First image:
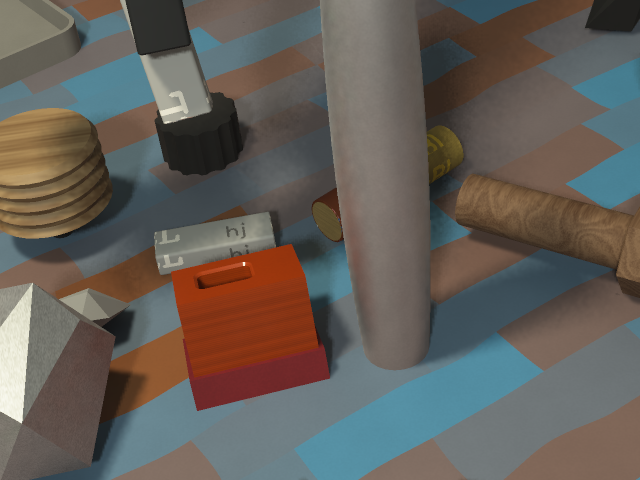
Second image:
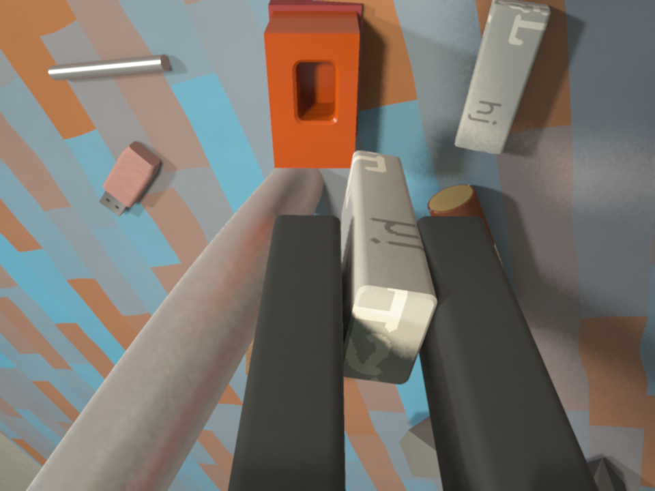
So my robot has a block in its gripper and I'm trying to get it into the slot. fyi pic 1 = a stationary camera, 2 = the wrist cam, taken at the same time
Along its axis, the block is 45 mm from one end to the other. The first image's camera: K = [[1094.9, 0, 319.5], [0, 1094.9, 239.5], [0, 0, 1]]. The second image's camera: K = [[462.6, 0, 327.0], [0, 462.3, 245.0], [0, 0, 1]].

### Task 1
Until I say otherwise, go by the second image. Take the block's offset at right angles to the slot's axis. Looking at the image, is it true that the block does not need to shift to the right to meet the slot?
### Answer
Yes
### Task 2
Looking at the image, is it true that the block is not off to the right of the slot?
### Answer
No
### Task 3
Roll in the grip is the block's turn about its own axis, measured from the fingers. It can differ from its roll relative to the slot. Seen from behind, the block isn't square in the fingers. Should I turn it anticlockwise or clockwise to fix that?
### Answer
anticlockwise
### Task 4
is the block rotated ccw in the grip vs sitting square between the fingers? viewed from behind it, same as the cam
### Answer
no
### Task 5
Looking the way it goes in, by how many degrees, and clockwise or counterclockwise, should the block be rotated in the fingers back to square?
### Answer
It should be rotated 9° counterclockwise back to square.
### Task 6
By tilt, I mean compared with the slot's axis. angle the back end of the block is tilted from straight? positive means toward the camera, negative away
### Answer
+6°
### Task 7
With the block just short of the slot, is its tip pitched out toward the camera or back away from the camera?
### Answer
Back away from the camera
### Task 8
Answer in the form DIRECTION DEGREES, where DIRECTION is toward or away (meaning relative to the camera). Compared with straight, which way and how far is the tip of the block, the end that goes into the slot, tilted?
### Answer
away 6
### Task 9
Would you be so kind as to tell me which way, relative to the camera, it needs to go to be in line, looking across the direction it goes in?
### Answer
Toward the camera
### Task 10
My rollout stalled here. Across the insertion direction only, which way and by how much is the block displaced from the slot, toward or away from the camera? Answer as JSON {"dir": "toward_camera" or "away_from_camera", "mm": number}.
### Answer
{"dir": "away_from_camera", "mm": 0.8}
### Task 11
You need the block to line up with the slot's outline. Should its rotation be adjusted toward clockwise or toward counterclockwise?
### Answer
It should be adjusted toward counterclockwise.
